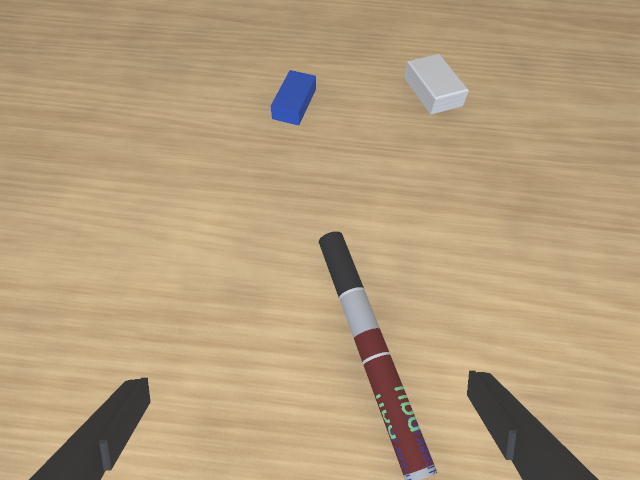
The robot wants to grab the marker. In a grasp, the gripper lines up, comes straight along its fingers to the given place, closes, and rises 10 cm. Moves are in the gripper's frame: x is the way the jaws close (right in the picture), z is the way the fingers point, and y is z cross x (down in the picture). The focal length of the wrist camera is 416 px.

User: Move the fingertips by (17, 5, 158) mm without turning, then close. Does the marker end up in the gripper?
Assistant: Yes.
